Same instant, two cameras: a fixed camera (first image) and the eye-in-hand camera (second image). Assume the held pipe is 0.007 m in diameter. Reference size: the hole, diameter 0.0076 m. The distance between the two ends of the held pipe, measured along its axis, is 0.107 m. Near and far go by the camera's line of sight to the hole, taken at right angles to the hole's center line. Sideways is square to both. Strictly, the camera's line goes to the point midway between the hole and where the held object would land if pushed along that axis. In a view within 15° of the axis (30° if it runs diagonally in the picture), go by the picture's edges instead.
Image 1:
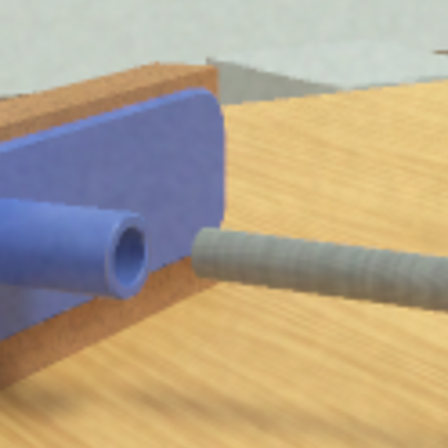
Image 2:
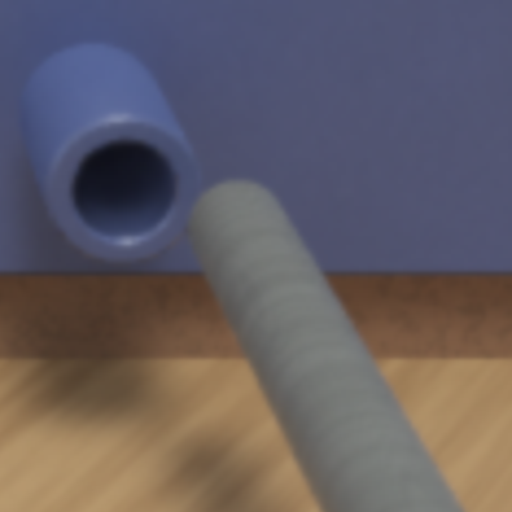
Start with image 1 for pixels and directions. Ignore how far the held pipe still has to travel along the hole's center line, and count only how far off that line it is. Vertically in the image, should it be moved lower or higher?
Lower
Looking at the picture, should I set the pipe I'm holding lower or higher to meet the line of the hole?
lower
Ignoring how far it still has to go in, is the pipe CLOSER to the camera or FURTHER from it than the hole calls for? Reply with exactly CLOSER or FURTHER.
FURTHER
